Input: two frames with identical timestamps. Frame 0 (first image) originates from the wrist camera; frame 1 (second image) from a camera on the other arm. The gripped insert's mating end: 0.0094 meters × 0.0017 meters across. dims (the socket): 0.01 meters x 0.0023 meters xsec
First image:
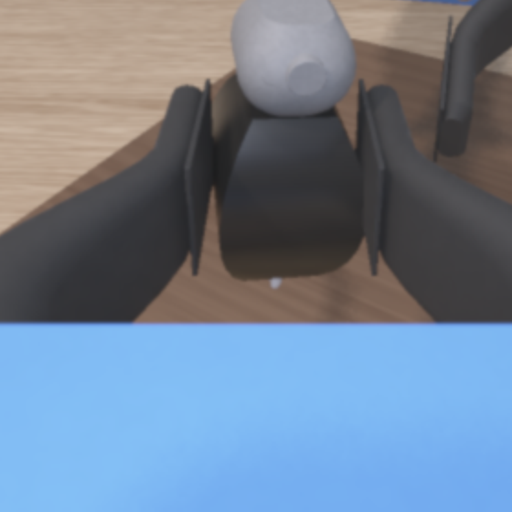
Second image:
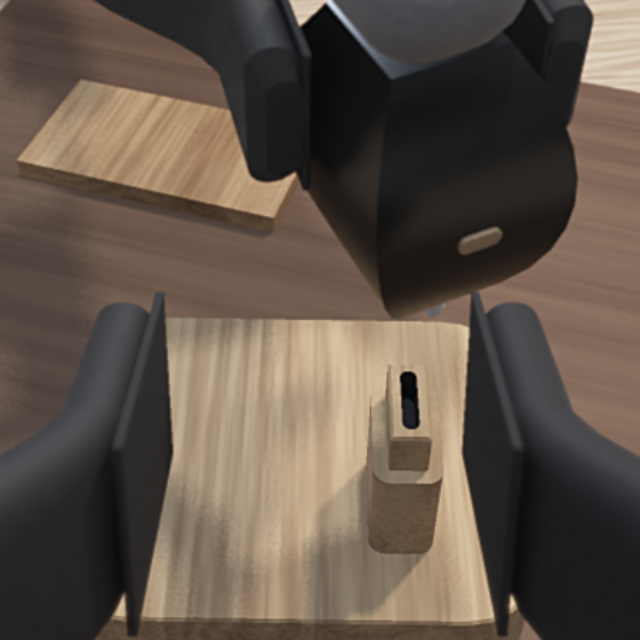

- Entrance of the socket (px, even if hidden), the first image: (260, 409)
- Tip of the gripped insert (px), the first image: (272, 271)
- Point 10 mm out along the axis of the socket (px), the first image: (258, 372)
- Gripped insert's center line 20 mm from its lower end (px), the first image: (280, 178)
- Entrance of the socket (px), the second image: (409, 399)
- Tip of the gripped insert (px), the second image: (420, 296)
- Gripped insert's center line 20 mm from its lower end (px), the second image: (418, 157)
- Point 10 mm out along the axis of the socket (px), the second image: (415, 349)
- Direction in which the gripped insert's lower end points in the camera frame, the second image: [0.07, 0.72, 0.69]
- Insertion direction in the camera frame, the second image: [-0.01, 0.72, 0.70]
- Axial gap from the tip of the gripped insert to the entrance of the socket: 26.9 mm
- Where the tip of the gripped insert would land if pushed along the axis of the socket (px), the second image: (405, 442)
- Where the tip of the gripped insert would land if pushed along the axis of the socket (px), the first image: (275, 377)

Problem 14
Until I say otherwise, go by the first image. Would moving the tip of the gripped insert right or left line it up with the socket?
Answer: Left

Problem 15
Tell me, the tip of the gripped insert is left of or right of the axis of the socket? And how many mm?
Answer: 3.0 mm right

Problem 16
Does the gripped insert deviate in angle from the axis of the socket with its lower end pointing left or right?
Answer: Left

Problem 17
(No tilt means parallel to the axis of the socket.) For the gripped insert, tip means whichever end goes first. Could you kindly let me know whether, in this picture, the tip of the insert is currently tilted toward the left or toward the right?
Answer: The tip is tilted toward the left.

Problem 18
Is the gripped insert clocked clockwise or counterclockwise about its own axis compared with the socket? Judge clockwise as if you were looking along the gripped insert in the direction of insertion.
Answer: Counterclockwise

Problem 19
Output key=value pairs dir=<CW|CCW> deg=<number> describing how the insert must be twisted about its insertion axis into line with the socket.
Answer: dir=CW deg=23

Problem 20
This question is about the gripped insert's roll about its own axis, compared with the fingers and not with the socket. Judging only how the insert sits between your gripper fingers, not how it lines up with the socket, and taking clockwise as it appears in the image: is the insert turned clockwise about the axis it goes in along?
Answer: No

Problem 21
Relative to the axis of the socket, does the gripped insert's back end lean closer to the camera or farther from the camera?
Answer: Closer

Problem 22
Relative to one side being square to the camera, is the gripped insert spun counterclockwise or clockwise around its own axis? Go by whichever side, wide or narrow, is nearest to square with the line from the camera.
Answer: Counterclockwise

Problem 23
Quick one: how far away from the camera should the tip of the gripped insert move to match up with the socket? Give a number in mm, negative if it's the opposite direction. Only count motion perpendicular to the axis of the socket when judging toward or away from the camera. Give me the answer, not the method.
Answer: -6.5

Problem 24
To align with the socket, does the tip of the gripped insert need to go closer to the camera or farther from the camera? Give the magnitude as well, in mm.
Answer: 6.5 mm closer
